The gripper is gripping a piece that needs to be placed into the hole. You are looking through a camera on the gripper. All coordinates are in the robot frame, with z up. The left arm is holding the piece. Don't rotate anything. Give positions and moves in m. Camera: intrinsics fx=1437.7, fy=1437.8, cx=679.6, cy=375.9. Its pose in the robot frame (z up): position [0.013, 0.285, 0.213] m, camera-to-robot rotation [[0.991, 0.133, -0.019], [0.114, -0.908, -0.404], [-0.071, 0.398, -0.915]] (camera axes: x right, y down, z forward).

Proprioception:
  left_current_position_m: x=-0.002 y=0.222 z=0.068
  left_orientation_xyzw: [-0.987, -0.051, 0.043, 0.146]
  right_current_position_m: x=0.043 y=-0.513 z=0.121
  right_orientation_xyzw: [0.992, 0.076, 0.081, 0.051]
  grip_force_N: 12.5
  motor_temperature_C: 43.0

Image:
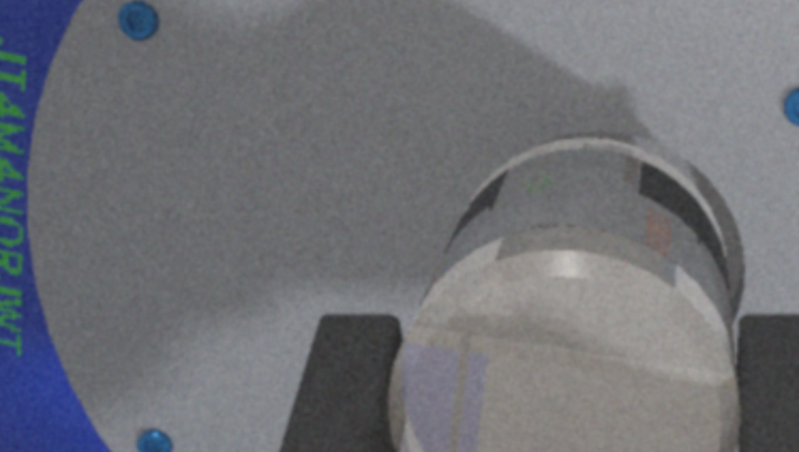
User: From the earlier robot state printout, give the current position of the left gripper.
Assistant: x=-0.002 y=0.222 z=0.068
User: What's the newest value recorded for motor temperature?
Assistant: 43.0 C
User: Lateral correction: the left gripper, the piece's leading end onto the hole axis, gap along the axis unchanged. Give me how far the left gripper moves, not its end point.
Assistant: x=0.001 y=-0.005 z=0.000
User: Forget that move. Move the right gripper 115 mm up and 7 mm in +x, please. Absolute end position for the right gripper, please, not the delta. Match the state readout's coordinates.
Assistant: x=0.050 y=-0.513 z=0.236
